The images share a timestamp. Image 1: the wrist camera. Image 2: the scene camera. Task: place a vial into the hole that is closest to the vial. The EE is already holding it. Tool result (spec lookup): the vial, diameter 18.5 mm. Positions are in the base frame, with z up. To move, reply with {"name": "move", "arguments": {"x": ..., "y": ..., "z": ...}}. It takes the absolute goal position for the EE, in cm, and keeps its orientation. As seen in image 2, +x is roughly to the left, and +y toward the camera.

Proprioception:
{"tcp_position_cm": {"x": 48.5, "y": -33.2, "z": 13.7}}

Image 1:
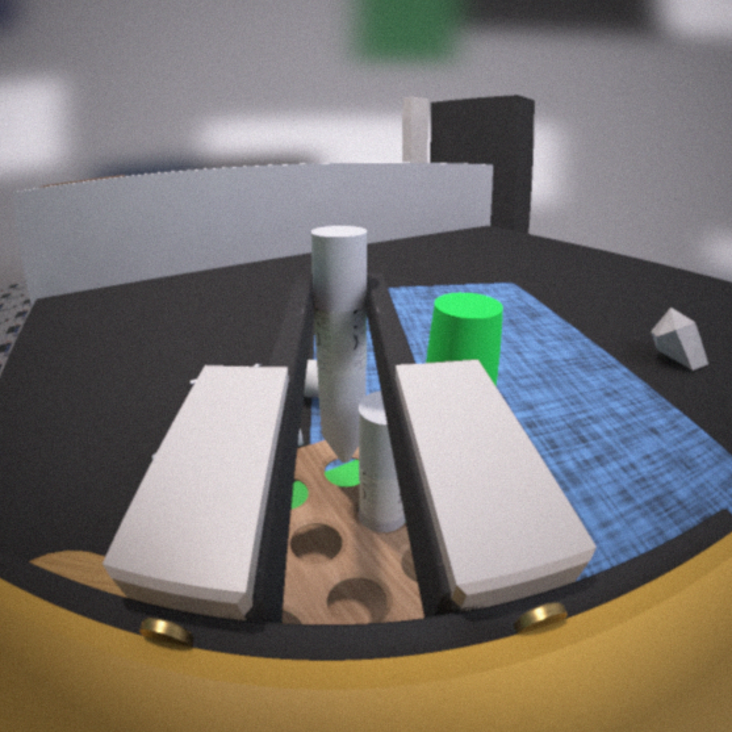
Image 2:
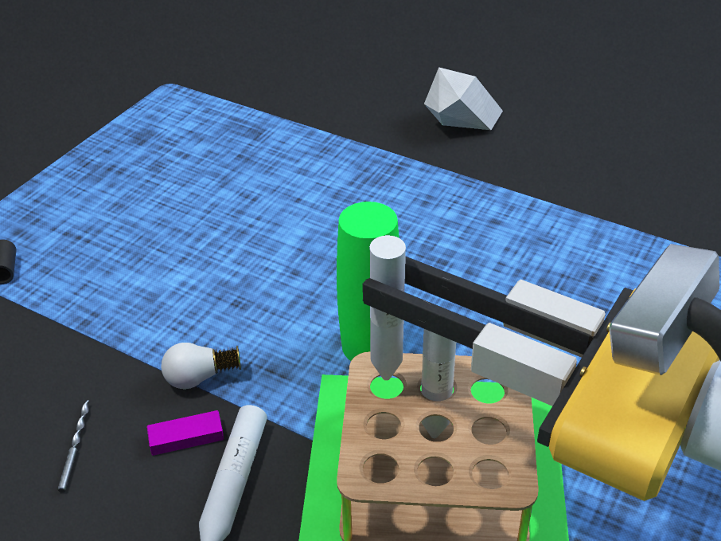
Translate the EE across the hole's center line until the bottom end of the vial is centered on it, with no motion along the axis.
{"name": "move", "arguments": {"x": 48.5, "y": -33.2, "z": 13.7}}
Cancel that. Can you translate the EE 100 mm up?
{"name": "move", "arguments": {"x": 48.5, "y": -33.2, "z": 23.7}}
